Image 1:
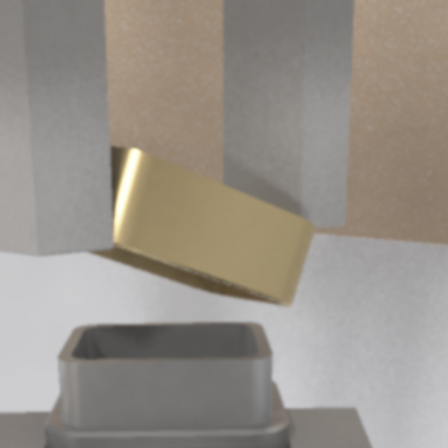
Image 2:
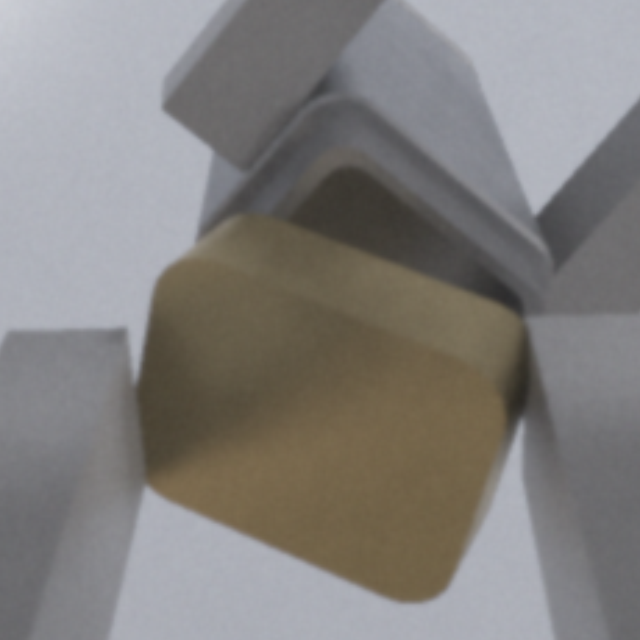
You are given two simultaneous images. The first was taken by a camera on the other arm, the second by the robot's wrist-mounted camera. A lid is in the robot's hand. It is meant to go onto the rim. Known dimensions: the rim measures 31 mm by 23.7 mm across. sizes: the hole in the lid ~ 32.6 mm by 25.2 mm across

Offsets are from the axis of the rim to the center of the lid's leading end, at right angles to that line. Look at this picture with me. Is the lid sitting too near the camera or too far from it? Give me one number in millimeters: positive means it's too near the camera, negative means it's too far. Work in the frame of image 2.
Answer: -4 mm
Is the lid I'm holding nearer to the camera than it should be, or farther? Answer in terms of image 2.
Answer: It's farther than it should be.
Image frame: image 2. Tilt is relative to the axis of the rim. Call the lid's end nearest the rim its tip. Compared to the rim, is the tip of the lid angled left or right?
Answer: Right.
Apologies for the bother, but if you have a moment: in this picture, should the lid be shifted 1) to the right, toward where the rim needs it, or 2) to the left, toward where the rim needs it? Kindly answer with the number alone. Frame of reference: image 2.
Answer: 1
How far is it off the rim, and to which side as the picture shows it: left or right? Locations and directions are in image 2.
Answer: 4 mm to the left
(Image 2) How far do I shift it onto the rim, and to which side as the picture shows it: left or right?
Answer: 4 mm to the right
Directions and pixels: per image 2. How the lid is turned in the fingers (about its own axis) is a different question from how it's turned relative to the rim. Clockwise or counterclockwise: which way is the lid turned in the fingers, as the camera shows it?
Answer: clockwise
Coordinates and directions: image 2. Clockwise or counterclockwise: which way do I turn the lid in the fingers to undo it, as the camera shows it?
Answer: counterclockwise
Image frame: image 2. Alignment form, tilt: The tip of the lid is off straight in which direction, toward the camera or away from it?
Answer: The tip is off straight by 2° away from the camera.
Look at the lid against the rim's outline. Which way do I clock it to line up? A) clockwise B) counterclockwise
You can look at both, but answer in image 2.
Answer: A
